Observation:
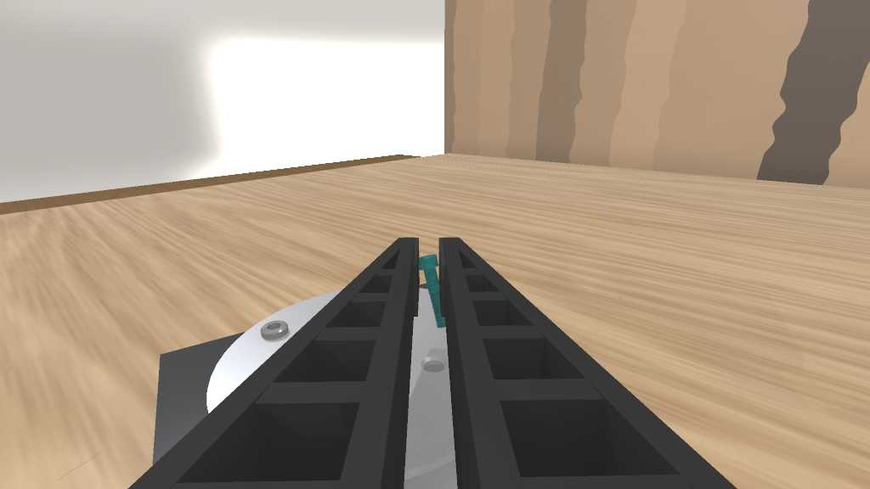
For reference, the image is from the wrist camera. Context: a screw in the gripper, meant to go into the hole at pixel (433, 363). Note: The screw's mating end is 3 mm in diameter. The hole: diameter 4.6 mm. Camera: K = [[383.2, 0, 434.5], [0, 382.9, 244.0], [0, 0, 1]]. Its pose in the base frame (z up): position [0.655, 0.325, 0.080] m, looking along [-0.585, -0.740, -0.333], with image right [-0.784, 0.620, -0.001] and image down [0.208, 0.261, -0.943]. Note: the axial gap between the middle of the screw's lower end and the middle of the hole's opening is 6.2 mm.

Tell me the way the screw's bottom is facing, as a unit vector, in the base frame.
[-0.01, 0.36, -0.93]

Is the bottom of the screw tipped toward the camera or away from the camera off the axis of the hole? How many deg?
16° toward

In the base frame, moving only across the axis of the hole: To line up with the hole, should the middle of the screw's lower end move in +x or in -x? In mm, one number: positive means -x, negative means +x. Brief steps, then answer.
Move right ≈ -2.2 mm, along [-0.78, 0.63, 0.00]
Move away from the camera ≈ -5.9 mm, along [-0.63, -0.78, 0.00]
x: -2.2 × -0.78 + -5.9 × -0.63 = 5.4 mm
Answer: -5.4

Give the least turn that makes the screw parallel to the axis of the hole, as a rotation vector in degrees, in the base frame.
[-21, 0, 0]

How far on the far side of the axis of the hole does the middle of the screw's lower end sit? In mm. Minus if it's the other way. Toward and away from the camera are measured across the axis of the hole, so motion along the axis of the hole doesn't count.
5.9

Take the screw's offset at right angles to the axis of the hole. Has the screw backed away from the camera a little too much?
Yes

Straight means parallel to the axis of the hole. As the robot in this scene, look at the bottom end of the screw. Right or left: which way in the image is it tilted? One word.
right

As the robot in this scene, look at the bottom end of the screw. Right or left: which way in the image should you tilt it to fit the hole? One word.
left

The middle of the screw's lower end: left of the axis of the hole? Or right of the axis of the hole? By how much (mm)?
2.2 mm right
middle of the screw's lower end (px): (443, 326)
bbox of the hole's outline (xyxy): [423, 357, 443, 370]
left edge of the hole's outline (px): (423, 363)
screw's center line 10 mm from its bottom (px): (433, 285)
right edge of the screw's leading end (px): (449, 324)
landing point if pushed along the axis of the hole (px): (443, 348)
